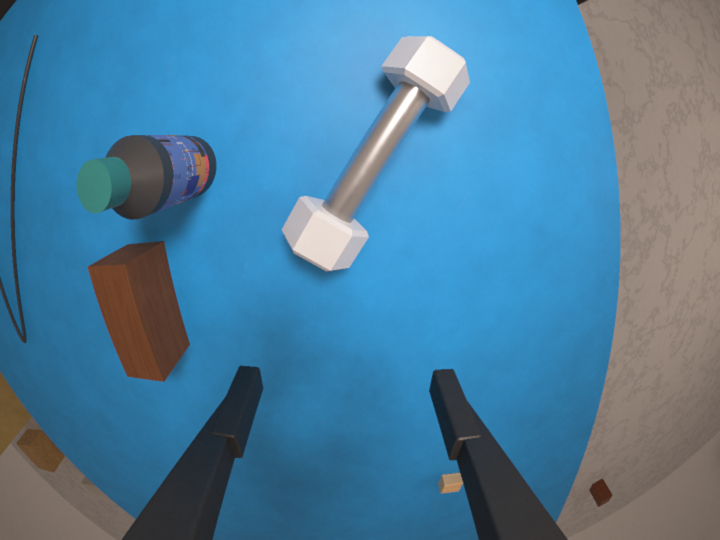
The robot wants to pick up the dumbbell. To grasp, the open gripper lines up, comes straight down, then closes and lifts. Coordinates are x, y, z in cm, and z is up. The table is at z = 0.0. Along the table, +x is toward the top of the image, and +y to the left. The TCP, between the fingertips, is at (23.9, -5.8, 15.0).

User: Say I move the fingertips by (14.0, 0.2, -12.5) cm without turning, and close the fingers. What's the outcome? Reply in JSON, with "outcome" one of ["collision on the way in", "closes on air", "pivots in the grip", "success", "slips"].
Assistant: {"outcome": "collision on the way in"}

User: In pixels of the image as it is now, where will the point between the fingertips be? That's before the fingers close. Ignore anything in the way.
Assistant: (344, 65)

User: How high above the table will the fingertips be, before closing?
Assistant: 2.6 cm

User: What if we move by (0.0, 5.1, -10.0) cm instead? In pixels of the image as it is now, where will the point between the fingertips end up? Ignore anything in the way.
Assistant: (271, 278)

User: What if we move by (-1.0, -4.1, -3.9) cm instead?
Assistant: (430, 342)
